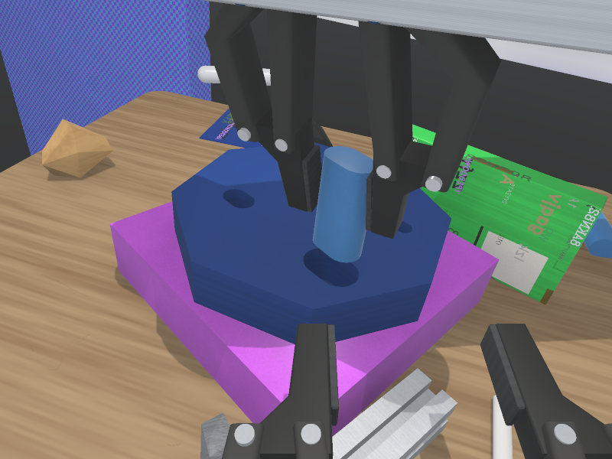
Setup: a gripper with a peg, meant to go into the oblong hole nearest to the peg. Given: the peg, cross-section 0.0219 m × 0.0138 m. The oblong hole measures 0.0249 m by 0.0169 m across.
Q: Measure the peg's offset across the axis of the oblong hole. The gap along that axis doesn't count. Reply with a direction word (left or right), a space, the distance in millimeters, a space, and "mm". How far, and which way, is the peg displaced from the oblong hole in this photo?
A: right 0.7 mm

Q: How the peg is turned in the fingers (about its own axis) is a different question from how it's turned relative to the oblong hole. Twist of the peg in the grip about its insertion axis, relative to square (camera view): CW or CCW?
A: CW

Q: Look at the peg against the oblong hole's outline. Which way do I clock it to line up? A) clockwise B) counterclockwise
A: B

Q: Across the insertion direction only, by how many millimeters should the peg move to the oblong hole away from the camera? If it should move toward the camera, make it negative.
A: -2.3 mm

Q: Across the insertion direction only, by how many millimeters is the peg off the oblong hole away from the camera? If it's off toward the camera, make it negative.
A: +2.3 mm

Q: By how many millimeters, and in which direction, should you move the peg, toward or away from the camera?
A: 2.3 mm toward the camera

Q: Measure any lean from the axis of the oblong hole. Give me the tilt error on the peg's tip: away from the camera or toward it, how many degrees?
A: Toward the camera, 2°

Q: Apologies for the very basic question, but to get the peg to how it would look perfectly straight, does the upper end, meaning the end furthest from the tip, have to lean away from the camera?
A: No
